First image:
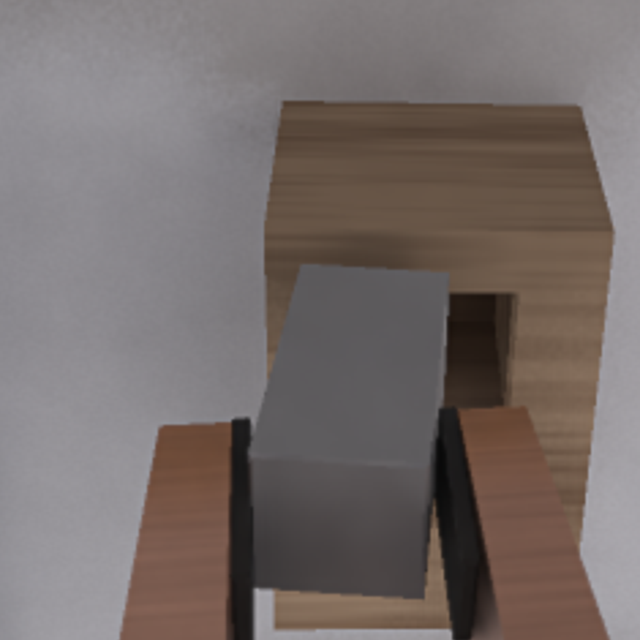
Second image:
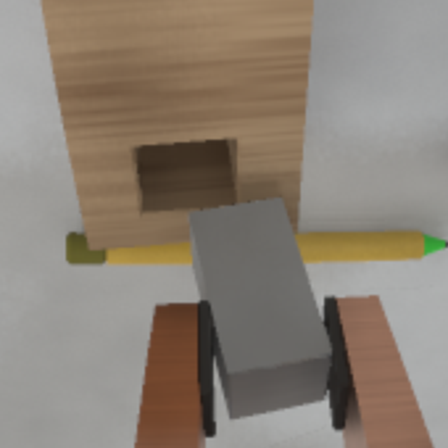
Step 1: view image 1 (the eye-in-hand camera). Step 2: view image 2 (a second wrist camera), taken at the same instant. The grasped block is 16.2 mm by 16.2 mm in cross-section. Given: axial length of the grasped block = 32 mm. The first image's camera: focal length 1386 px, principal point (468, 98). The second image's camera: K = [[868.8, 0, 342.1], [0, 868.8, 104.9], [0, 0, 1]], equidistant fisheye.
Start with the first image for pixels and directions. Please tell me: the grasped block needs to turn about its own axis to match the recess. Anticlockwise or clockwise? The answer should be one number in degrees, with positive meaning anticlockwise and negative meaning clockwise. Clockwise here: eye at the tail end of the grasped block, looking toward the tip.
0

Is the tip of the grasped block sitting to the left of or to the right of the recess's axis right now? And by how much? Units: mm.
left, 7.1 mm

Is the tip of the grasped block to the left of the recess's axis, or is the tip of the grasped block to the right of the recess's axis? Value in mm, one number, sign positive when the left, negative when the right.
7.1

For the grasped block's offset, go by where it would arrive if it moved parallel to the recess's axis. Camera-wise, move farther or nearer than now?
Farther

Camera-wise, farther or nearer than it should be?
Nearer

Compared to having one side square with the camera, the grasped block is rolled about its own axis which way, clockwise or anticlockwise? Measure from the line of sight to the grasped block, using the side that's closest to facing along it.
anticlockwise

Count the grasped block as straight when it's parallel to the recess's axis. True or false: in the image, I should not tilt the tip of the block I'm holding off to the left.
False

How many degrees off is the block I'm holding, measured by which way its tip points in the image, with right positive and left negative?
5°
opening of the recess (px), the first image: (436, 355)
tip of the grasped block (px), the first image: (374, 328)
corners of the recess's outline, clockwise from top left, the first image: (364, 295), (513, 296), (505, 413), (363, 412)
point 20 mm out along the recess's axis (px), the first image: (442, 473)
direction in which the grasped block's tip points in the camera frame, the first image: [0.04, -0.43, 0.90]
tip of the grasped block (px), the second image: (235, 232)
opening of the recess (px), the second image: (188, 179)
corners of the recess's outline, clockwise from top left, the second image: (134, 148), (237, 140), (237, 207), (143, 215)
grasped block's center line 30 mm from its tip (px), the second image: (276, 379)
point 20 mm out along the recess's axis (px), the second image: (198, 272)
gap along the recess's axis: 5.9 mm
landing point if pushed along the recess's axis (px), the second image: (231, 206)
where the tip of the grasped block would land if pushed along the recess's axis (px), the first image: (374, 297)
